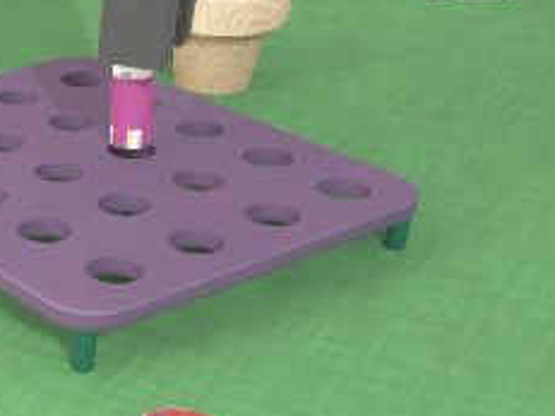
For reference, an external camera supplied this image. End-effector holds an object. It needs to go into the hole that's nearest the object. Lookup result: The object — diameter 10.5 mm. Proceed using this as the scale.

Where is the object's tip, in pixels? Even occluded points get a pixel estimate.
[130, 141]

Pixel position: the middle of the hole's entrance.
[131, 149]

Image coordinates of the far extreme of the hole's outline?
[132, 140]

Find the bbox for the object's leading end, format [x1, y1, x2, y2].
[110, 134, 150, 149]

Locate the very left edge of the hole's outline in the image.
[106, 148]

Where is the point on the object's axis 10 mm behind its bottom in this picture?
[132, 104]

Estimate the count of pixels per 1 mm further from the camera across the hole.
1.5

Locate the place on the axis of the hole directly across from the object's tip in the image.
[132, 143]

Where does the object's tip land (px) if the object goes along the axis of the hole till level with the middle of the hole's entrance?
[129, 148]

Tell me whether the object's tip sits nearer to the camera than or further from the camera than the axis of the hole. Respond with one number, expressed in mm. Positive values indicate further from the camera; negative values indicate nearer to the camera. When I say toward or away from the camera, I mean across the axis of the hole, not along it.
+0.9

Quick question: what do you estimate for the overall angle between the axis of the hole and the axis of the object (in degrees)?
2°
